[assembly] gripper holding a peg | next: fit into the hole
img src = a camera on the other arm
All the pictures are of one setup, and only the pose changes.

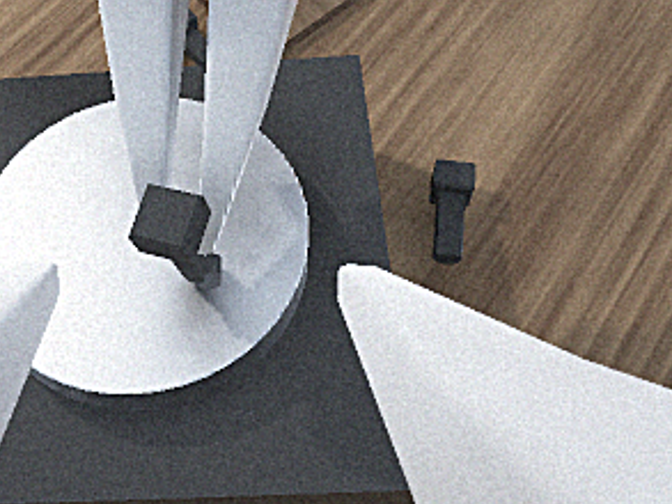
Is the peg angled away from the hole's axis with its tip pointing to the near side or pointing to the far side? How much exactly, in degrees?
Far side, 7°

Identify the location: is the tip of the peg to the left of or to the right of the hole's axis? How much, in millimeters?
Left, 3 mm

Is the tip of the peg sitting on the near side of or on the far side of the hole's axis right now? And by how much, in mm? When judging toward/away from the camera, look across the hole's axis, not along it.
0 mm
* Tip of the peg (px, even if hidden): (198, 265)
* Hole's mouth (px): (209, 270)

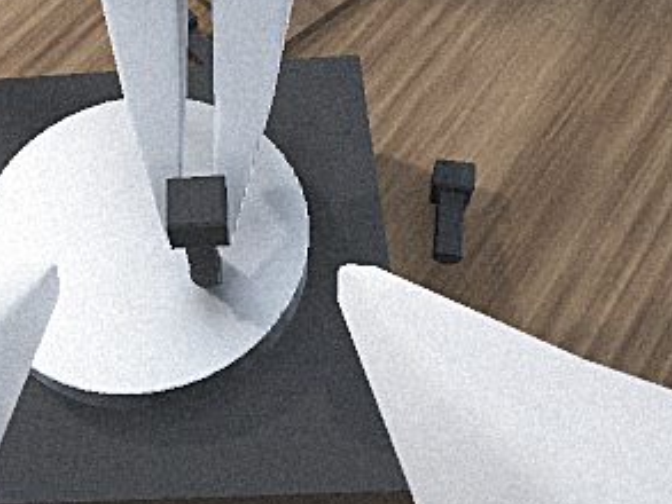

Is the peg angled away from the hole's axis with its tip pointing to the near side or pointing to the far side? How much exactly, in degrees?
0°

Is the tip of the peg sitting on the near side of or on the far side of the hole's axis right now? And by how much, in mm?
0 mm
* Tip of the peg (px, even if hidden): (209, 270)
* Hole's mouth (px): (209, 270)

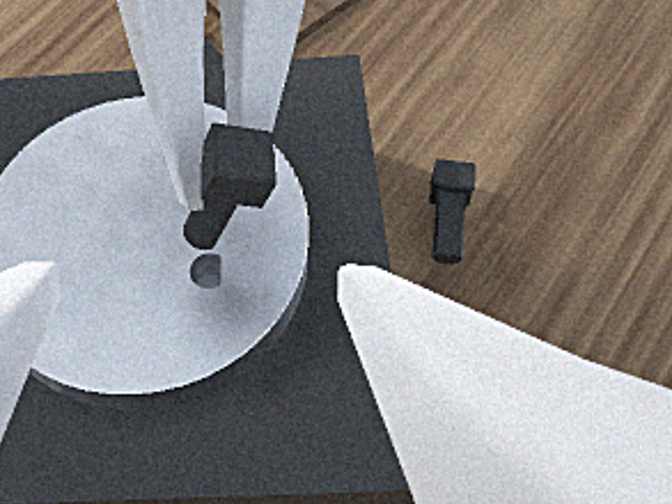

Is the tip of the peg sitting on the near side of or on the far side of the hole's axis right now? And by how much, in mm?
0 mm
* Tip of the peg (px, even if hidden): (202, 233)
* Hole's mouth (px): (209, 270)

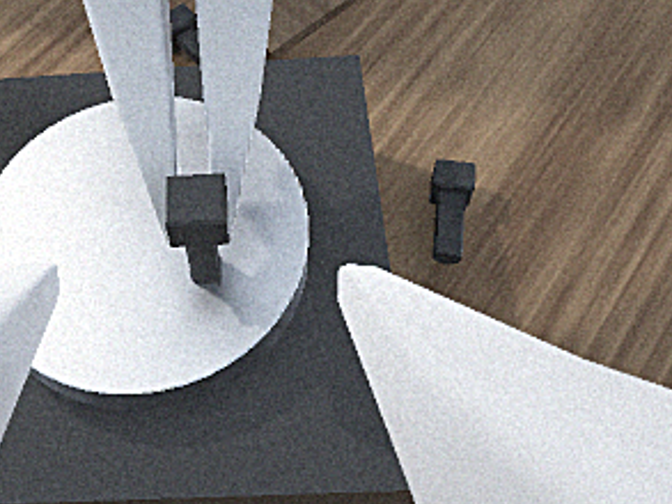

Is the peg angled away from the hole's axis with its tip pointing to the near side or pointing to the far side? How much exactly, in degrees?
0°

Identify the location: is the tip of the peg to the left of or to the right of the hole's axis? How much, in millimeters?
0 mm

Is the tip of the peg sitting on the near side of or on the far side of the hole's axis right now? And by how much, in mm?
0 mm
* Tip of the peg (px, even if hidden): (208, 268)
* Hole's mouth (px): (209, 270)

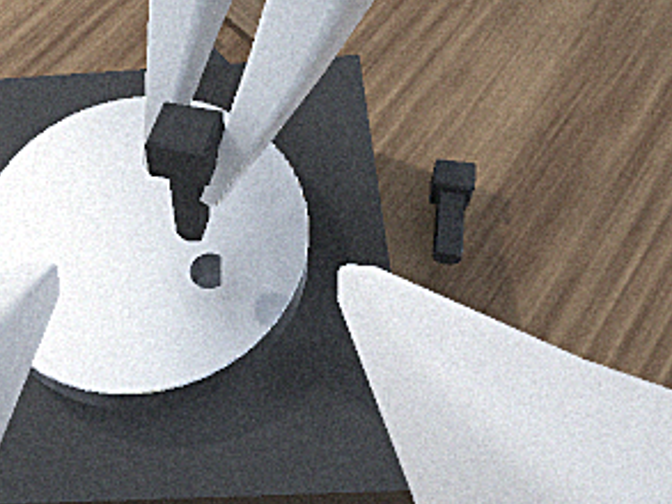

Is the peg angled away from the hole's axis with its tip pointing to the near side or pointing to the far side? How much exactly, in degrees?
Near side, 8°

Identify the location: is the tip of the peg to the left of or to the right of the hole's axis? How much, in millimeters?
Left, 2 mm

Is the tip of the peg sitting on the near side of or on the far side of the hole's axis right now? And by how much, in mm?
Far side, 3 mm
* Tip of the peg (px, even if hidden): (195, 227)
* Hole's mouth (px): (209, 270)

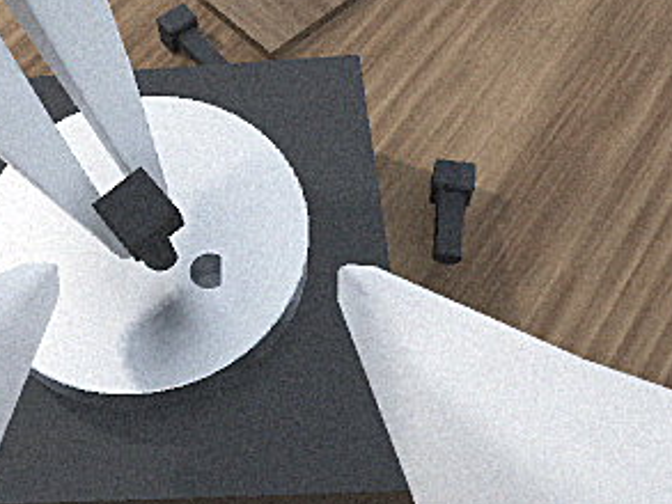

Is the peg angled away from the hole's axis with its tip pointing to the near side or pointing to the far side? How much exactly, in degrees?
Far side, 11°

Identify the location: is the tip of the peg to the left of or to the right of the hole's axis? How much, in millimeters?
Left, 13 mm
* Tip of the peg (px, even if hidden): (160, 252)
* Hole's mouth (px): (209, 270)

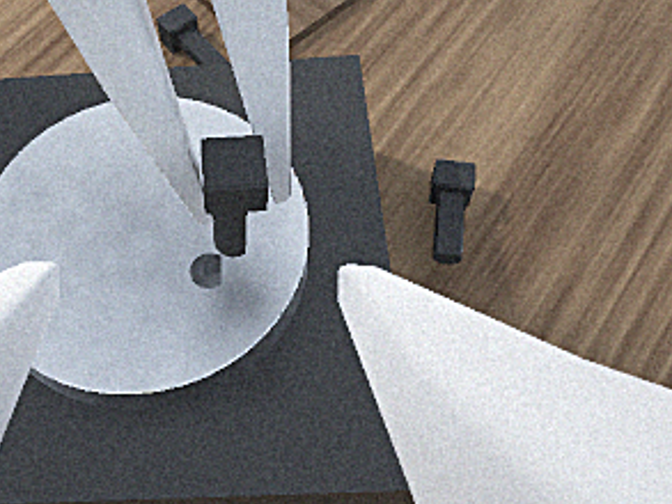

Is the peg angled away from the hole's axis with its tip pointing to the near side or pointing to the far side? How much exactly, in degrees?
Far side, 1°

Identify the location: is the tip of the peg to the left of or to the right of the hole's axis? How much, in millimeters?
Right, 9 mm
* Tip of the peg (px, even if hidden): (233, 240)
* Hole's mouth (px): (209, 270)

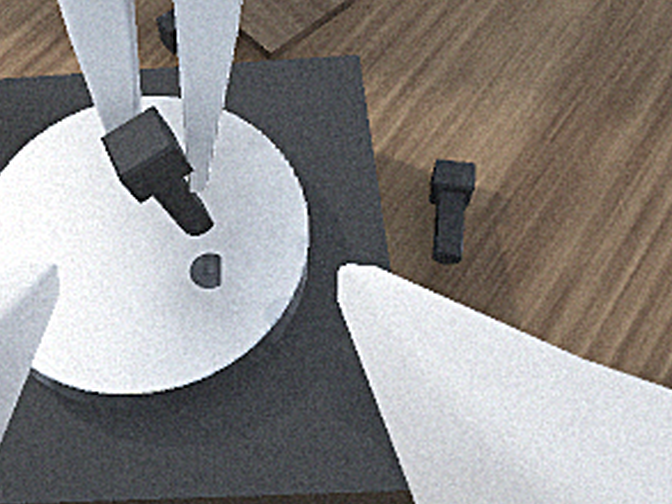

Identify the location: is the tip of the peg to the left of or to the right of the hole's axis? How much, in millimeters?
0 mm

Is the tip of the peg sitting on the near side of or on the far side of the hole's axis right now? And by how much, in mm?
Far side, 4 mm
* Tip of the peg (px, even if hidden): (198, 218)
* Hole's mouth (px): (209, 270)
